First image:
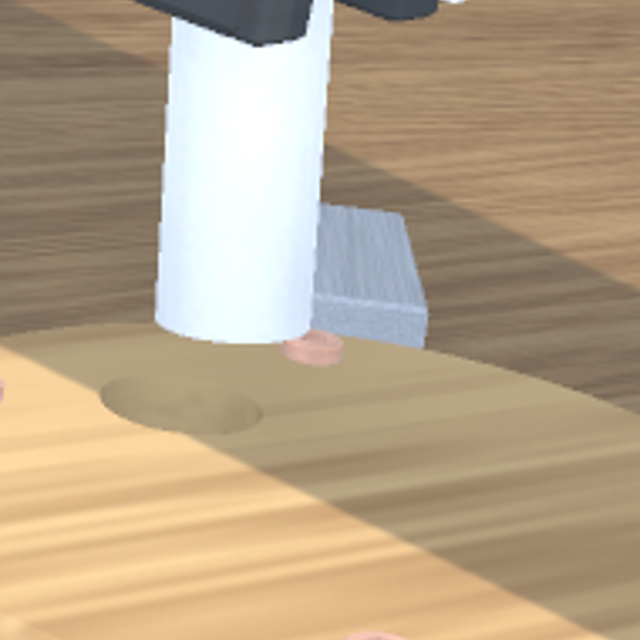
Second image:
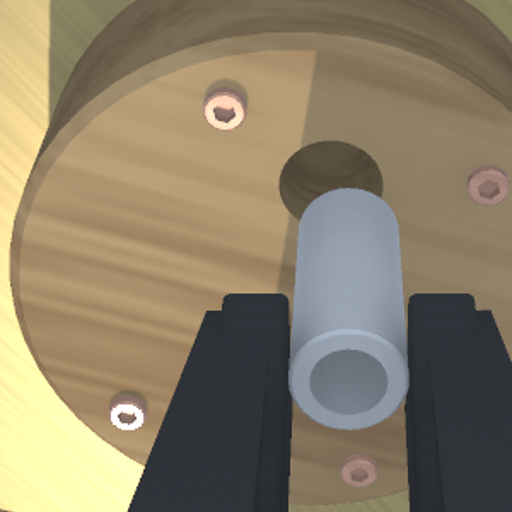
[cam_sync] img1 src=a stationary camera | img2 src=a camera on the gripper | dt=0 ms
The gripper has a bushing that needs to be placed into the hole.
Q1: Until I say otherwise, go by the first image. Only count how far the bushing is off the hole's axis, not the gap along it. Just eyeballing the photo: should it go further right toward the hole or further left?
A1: It should go further left.
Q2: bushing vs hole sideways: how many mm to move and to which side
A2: 3.0 mm, left
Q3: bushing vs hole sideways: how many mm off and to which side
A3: 3.0 mm, right
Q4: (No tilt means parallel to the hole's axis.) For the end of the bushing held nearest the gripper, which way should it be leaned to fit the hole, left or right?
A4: right
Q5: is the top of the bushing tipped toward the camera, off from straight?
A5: no
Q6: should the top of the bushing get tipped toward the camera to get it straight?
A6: yes
